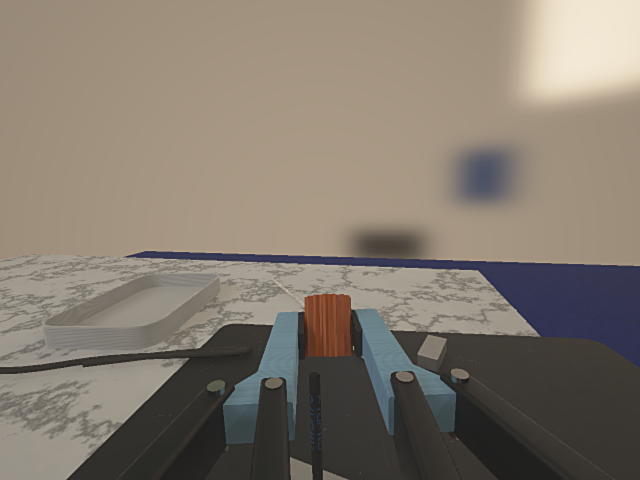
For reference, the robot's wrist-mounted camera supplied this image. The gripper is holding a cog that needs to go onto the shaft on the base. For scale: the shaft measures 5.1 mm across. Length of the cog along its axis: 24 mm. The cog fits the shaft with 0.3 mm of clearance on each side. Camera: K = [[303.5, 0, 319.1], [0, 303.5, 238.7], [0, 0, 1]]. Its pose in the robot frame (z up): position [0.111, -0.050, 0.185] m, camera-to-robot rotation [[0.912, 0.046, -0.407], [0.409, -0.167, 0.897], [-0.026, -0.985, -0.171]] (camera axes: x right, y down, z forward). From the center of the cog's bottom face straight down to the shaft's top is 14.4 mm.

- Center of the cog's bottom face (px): (328, 355)
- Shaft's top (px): (314, 374)
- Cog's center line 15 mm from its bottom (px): (327, 318)
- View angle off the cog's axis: 88 degrees
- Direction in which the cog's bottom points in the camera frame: [0.02, 0.94, -0.33]
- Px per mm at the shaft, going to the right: 2.2
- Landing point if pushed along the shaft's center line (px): (329, 387)
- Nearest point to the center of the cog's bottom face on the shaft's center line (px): (313, 344)
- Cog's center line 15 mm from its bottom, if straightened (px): (328, 321)
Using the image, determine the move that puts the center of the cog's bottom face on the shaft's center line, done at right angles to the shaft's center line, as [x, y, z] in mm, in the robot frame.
[-9.8, 5.8, 0.0]
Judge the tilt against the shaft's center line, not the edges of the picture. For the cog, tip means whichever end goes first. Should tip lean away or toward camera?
away
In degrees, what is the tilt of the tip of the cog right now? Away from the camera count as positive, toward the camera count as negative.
-29°
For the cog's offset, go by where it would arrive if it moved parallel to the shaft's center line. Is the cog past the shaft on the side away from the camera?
No
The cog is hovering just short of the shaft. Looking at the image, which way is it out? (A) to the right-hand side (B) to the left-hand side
A
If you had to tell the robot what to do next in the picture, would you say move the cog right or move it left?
I'd say move it left.
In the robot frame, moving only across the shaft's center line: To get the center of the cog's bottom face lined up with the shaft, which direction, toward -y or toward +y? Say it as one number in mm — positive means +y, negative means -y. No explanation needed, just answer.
5.8
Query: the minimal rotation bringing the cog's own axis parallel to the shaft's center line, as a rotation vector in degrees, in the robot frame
[27, 12, 0]
